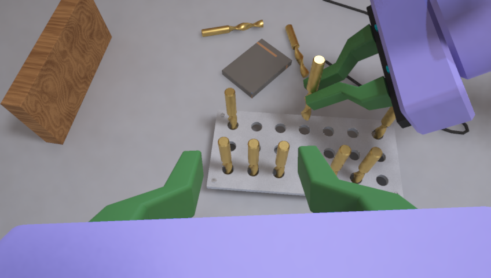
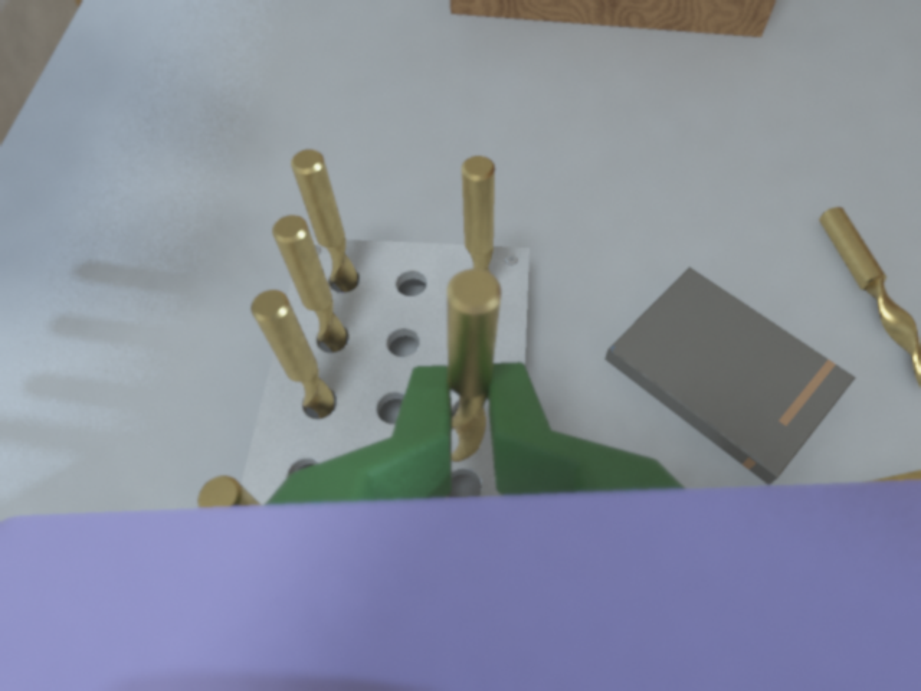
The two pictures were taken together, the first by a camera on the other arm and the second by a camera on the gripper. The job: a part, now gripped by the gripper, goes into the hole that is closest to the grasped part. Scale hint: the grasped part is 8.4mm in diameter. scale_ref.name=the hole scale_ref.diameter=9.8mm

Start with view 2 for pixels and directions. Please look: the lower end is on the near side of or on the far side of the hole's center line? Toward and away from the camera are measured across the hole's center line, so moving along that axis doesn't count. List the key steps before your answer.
View 2: lower end at [465, 451], hole at [463, 486]
View 1: lower end at [304, 117], hole at [304, 129]
Let g be the gap along the axis, d the offset away from view 2's camera, and s the offset to the right in view 2
s ≈ 1.3 mm
In view 2 it looks 8.2 mm out along the axis: 0.3 g + 0.95 d - 0.01 s = 8.2
In view 1 it looks 10.3 mm out along the axis: 0.5 g - 0.33 d + 0.8 s = 10.3
Solving: g = 20.0 mm, d = 2.3 mm
Answer: far side
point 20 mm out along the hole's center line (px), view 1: [307, 118]
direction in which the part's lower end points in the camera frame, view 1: [0.01, 0.49, 0.87]
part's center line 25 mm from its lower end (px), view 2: [467, 408]
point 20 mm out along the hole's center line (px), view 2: [460, 460]
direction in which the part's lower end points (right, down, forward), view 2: [-0.01, 0.49, 0.87]
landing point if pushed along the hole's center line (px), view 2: [467, 477]
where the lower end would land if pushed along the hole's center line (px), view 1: [301, 128]
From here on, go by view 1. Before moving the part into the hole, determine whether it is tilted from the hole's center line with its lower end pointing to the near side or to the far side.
near side
